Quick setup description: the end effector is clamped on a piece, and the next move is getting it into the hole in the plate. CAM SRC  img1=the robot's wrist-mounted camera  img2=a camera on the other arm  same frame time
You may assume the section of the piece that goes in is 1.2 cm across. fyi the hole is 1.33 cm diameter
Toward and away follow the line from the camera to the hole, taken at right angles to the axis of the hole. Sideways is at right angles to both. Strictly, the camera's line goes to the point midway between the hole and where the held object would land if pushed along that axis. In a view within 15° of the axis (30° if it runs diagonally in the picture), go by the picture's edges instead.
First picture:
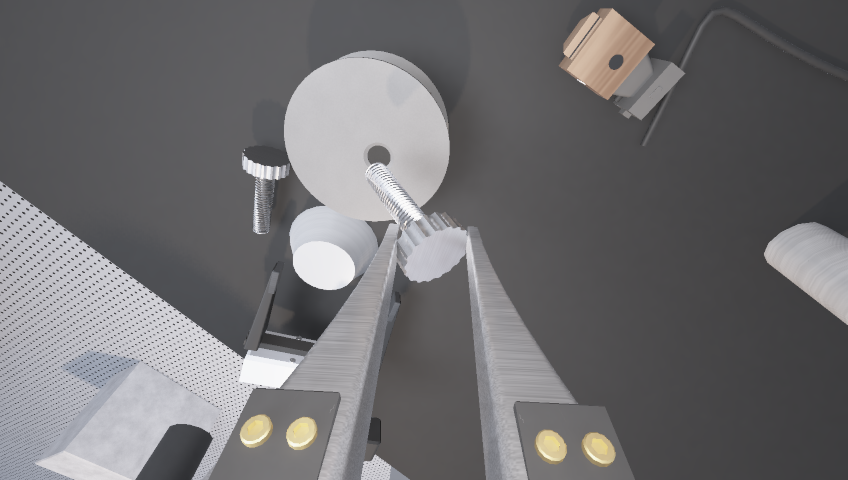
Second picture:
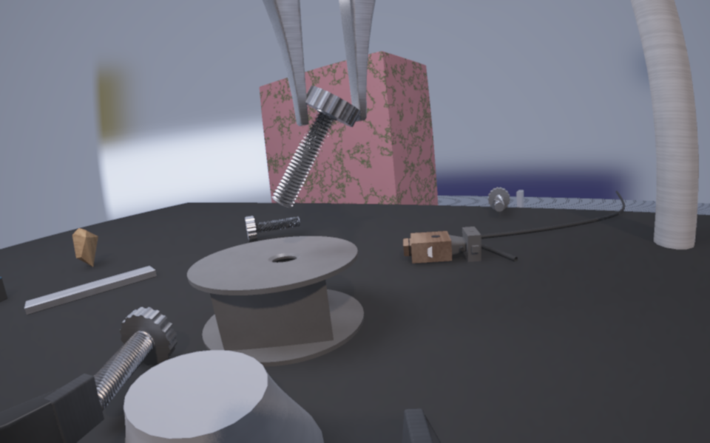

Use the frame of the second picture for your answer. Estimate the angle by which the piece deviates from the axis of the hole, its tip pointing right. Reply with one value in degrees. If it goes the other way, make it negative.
-32.8
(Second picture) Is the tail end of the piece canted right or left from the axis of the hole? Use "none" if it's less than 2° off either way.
Right
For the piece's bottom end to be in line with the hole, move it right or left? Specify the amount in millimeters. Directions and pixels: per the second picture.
2.8 mm left
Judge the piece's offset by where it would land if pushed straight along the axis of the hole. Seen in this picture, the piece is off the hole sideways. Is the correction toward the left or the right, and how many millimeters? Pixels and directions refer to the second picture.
Toward the left, 2.8 mm
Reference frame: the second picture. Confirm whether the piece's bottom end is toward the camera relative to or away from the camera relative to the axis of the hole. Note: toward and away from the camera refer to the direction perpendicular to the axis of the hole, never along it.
Away
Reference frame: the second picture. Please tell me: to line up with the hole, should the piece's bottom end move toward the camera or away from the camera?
Toward
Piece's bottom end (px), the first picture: (376, 172)
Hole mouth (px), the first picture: (378, 157)
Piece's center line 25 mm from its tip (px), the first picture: (398, 202)
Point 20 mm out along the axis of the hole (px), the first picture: (372, 171)
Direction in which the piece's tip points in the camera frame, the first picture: [-0.48, -0.65, 0.59]
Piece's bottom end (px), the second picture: (282, 202)
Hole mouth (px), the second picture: (284, 257)
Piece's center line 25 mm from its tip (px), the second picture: (303, 159)
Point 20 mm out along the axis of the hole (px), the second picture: (278, 220)
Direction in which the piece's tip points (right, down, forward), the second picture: [-0.47, 0.87, 0.17]
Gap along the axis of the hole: 28.4 mm
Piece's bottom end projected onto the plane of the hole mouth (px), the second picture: (289, 254)
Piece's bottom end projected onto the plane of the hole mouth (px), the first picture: (384, 152)
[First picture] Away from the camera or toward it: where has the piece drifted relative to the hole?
Toward it
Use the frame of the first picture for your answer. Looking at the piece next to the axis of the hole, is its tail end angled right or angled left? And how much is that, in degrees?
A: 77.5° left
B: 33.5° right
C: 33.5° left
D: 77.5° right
B
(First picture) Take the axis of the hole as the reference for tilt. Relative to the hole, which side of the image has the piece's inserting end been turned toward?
Left
